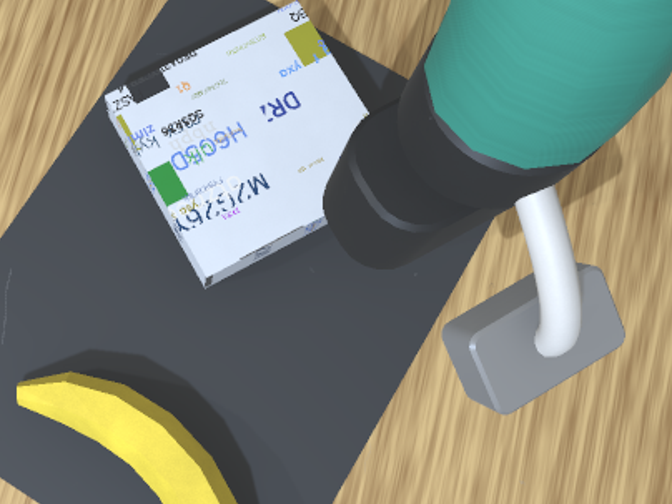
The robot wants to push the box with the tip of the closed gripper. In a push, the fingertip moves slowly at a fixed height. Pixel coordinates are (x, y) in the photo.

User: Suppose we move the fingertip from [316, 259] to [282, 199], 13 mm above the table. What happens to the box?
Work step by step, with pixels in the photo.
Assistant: In the photo, it goes mostly up.
The center of mass is at [251, 142].
The push's line passes through the center of mass.
Pushing up, through the center of mass, slides it with almost no turn.
Answer: It slides along with almost no turn.
